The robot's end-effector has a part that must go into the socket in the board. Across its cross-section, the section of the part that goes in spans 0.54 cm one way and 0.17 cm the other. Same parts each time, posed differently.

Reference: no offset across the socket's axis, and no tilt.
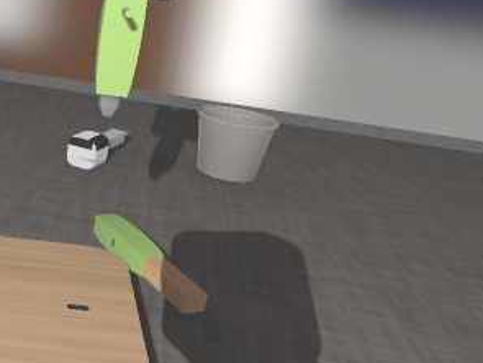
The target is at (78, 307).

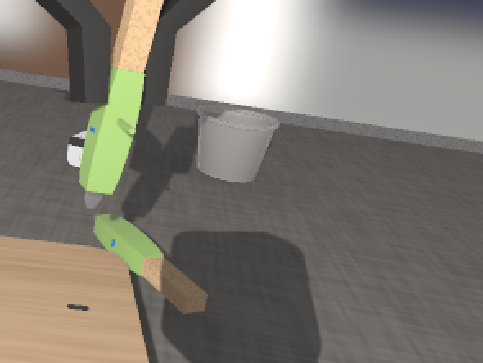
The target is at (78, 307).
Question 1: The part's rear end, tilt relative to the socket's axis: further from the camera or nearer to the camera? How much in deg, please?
Further, 2.1°

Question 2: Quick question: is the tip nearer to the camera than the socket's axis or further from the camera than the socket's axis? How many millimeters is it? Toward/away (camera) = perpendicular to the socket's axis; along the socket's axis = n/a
Further, 6.9 mm

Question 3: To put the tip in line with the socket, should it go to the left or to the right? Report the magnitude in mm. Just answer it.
Right, 0.9 mm

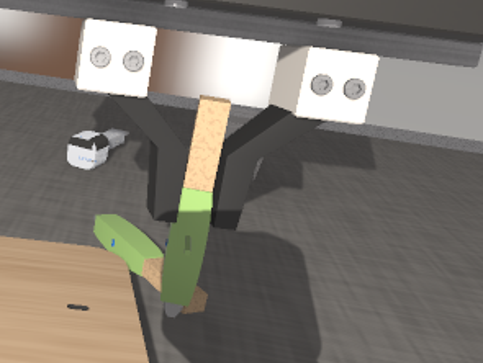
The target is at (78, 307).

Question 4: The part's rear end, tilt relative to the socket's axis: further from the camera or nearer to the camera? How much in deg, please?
Nearer, 0.8°

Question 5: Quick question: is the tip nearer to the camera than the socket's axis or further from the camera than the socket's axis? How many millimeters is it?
Further, 5.6 mm

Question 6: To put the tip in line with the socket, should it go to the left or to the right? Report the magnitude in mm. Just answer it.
Left, 26.0 mm

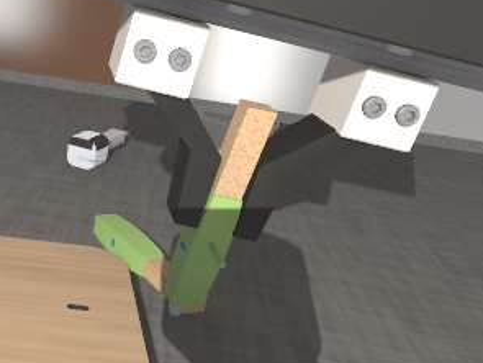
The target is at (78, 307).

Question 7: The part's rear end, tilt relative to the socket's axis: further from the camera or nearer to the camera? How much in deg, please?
Nearer, 5.5°

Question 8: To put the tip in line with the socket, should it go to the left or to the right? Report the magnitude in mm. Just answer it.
Left, 26.6 mm

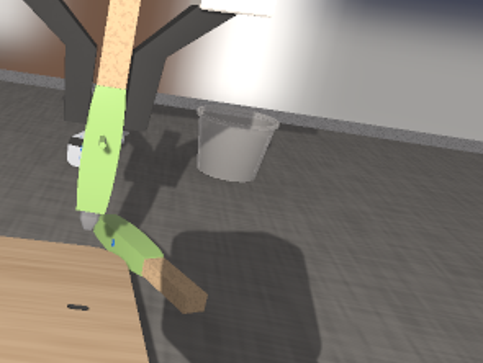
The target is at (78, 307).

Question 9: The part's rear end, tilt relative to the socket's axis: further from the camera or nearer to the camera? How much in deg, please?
Further, 4.5°

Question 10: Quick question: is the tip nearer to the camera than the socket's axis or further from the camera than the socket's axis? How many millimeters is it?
Further, 3.0 mm

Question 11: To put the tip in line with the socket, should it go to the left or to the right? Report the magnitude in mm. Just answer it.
Right, 0.7 mm

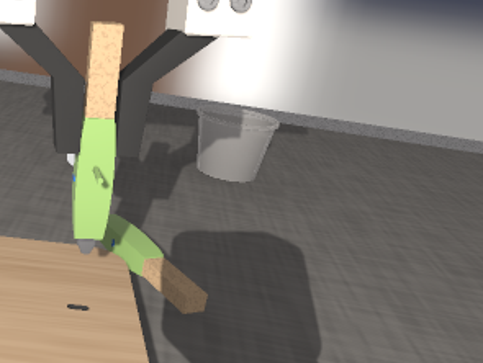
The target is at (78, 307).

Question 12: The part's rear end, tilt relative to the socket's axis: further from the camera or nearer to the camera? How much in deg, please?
Nearer, 1.0°

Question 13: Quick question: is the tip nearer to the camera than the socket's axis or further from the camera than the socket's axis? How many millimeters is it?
Further, 3.6 mm

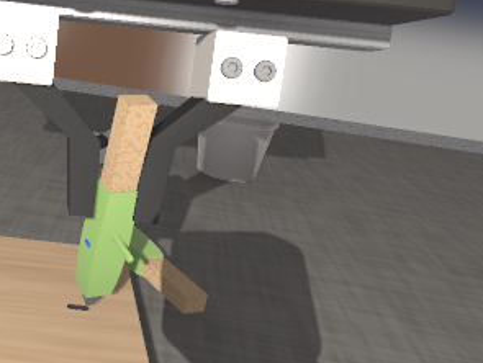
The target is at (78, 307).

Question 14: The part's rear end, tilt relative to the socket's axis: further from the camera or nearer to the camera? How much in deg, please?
Nearer, 10.8°

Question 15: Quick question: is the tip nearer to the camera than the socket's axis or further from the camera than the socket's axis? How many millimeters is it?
Further, 0.6 mm

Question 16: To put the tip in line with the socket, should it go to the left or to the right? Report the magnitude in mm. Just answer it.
Left, 3.1 mm

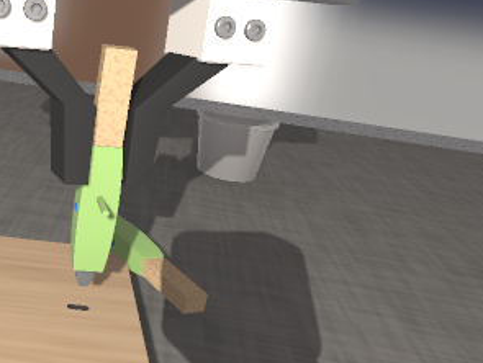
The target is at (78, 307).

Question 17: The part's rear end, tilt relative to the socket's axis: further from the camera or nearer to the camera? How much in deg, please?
0.0°

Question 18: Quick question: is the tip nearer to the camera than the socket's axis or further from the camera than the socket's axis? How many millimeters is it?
Nearer, 6.6 mm
